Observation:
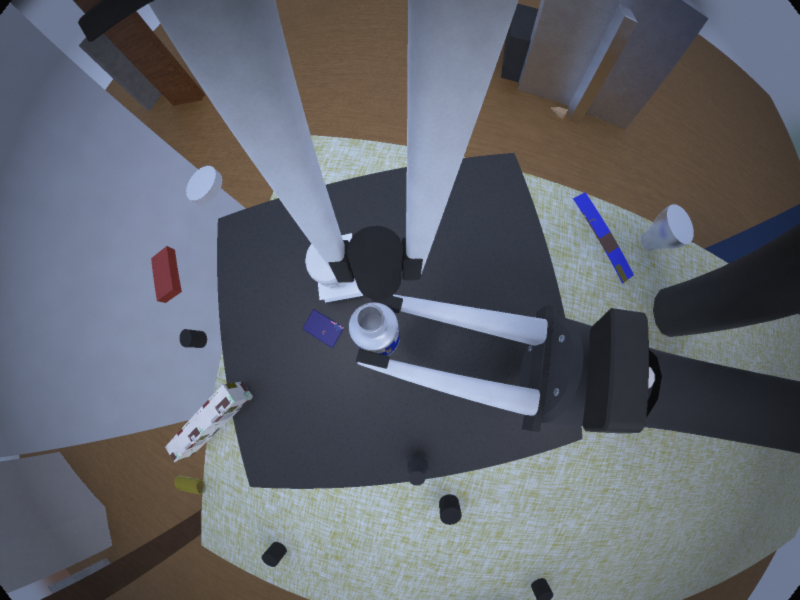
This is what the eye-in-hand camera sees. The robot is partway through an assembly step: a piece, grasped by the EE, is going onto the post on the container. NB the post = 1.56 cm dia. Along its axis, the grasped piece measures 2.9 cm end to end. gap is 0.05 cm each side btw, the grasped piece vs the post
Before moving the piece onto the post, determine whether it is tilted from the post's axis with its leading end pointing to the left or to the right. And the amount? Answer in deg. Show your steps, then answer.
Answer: Leading end at [378, 278]
20 mm back along its center line: [376, 259]
If it were straight, that would be at [373, 257]
The difference has a component of 2.0 px to the right
At about 2.62 px/mm, that's 2.0 / 2.62 = 0.8 mm
Its tail end leans asin(0.8 / 20) = 2° that way, so its leading end points to the left
=> left, 2°

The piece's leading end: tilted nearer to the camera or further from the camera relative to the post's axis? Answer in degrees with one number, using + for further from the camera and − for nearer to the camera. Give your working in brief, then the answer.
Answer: If it were straight, the piece would be seen about 24° from end-on
It's seen about 22° from end-on
Its tail end leans 24 - 22 = 2° nearer to the camera, so its leading end points further from the camera
=> 2

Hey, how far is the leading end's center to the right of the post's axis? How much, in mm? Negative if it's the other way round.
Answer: 10.3

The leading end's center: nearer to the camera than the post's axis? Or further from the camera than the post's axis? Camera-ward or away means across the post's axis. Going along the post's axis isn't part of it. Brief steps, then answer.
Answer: Leading end at [378, 278], post at [369, 318]
Gap along the axis ≈ 28.2 mm
Pushed straight on, it lands at [384, 300]
Its miss has a component of 12.3 px further from the camera
Scale that way ≈ 1.81 px/mm
Offset = 12.3 / 1.81 = 6.8 mm
=> further
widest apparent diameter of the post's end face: 30 px
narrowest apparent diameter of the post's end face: 28 px
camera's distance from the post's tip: 15.9 cm
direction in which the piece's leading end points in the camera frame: [-0.02, 0.30, 0.95]
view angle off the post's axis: 18°
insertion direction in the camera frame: [0.04, 0.33, 0.94]
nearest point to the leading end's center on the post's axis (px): [361, 300]
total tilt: 4°
